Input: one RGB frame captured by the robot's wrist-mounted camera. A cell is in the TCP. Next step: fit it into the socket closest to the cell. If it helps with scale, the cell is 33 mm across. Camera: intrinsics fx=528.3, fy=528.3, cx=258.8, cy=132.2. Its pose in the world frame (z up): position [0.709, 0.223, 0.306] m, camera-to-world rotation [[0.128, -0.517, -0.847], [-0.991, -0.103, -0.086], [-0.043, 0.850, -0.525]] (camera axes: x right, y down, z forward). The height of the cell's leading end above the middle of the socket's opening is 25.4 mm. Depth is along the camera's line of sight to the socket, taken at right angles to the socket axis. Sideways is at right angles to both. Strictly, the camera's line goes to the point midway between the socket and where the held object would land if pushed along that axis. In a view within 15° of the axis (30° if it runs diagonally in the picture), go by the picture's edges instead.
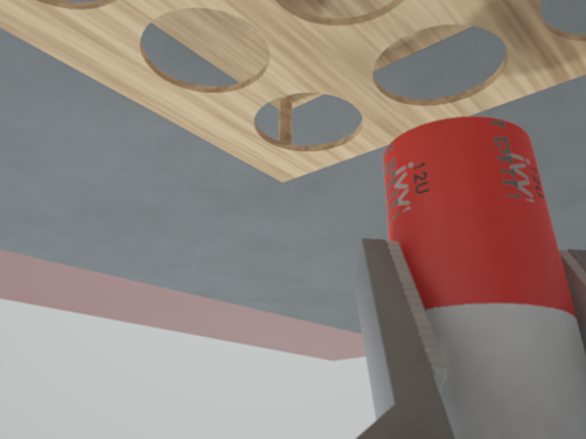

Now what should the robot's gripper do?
It's lined up and straight, so push it straight in.
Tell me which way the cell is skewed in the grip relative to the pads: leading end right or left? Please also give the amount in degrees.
Right, 1 degree
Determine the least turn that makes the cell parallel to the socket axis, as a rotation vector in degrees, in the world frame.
[1, 0, 0]
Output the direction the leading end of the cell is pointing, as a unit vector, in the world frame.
[0.00, -0.01, -1.00]
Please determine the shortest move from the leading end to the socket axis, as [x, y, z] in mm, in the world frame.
[-0.2, 0.2, 0.0]
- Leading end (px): (454, 153)
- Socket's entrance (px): (438, 69)
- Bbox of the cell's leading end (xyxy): [383, 114, 530, 184]
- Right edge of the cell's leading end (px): (530, 143)
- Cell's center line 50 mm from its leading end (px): (491, 387)
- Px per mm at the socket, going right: 4.1
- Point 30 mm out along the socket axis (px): (455, 171)
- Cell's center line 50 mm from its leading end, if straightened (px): (494, 387)
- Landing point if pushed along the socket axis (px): (439, 68)
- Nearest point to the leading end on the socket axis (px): (452, 153)
